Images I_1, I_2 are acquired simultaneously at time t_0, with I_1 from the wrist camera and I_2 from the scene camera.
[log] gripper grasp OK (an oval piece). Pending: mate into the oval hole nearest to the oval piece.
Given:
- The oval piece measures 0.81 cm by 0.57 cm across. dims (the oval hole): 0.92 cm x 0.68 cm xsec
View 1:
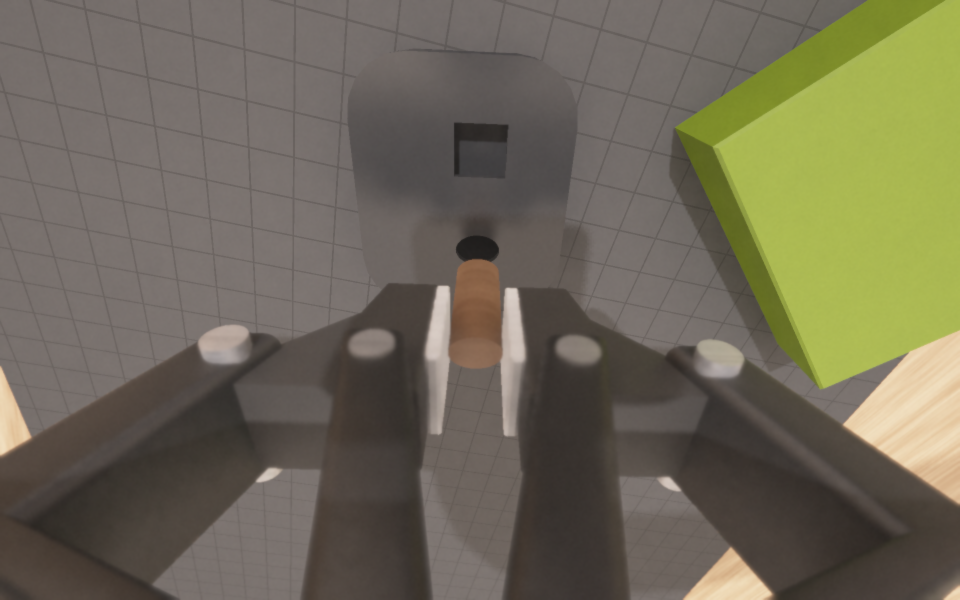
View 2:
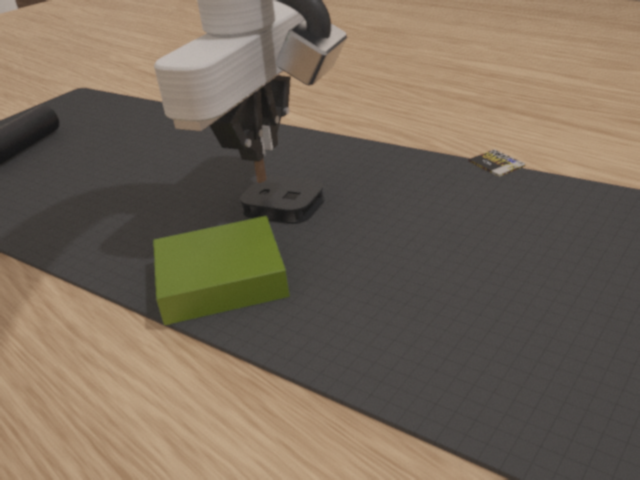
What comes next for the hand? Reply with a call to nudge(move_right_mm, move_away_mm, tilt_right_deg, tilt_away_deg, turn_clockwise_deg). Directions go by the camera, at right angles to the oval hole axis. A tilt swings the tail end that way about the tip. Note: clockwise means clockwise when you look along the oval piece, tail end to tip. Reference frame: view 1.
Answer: nudge(-0.2, -0.4, 0, 0, 0)
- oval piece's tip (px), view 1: [478, 272]
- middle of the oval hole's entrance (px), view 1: [477, 250]
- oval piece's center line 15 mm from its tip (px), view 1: [476, 314]
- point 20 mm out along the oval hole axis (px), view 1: [475, 300]
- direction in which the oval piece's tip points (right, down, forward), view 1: [-0.01, -0.51, 0.86]
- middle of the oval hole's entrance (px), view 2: [264, 191]
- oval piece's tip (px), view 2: [261, 180]
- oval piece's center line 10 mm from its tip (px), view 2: [259, 166]
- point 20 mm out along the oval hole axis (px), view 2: [260, 165]
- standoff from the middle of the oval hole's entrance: 9.1 mm
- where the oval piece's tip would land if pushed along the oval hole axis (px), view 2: [263, 192]
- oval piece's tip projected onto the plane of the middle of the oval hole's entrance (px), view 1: [478, 252]
